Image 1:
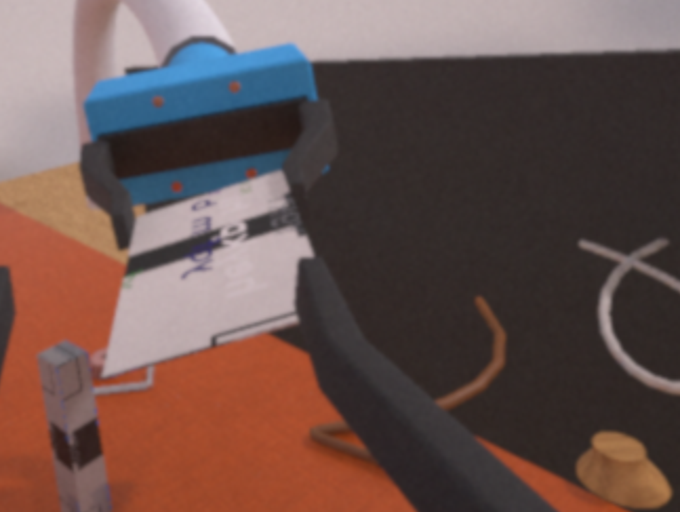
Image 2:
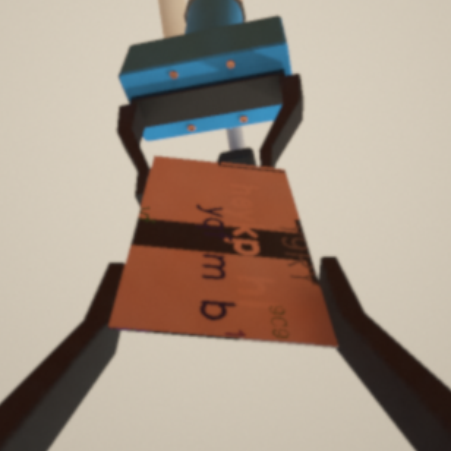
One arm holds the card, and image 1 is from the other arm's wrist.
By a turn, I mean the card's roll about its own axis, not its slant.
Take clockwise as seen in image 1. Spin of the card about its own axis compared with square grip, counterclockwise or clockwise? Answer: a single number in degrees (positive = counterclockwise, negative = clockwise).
9

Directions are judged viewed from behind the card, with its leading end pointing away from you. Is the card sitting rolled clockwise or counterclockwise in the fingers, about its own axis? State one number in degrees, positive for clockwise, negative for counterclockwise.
9

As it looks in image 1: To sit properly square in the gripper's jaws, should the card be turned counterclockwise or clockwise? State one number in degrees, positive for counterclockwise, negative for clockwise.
-9

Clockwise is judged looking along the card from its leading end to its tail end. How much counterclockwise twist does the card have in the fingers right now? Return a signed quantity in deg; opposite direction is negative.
9
